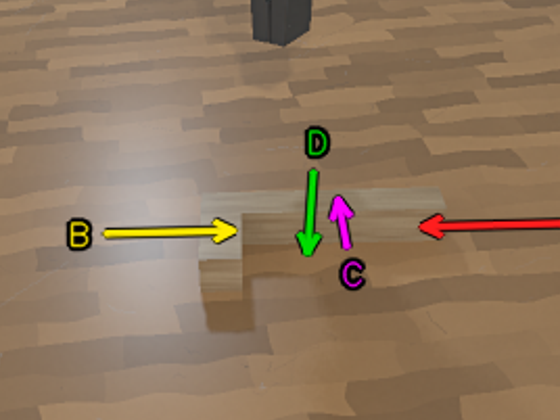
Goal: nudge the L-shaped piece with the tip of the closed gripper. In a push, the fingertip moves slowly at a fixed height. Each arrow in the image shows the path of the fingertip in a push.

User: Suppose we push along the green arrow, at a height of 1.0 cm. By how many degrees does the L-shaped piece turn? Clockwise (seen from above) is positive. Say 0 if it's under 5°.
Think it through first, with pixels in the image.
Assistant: The push goes from [313, 172] to [307, 252].
In the image, it goes mostly down.
The center of mass is at [297, 224].
The push's line passes right of the center of mass.
Pushing down, right of the center of mass, turns it clockwise.
Answer: 35
